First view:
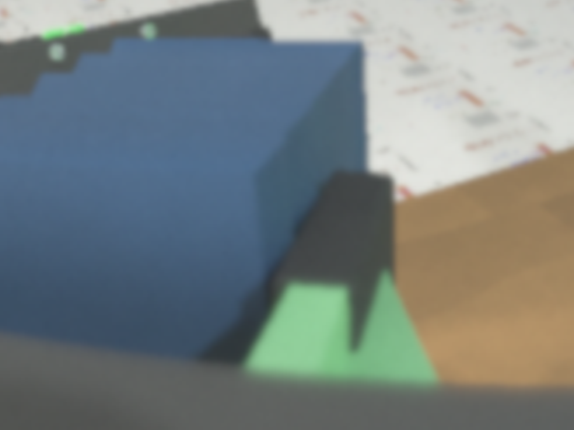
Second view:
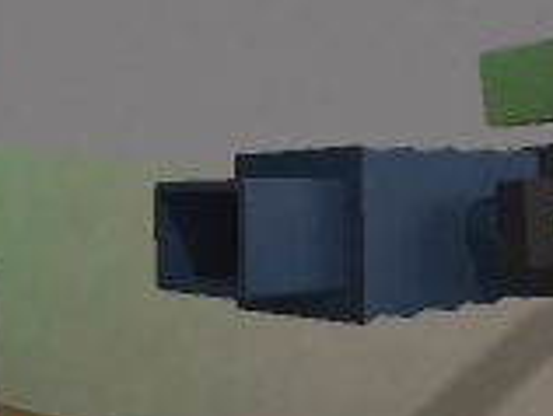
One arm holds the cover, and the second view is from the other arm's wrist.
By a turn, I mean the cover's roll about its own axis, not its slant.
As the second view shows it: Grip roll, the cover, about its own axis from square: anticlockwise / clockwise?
clockwise
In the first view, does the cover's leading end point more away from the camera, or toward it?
away
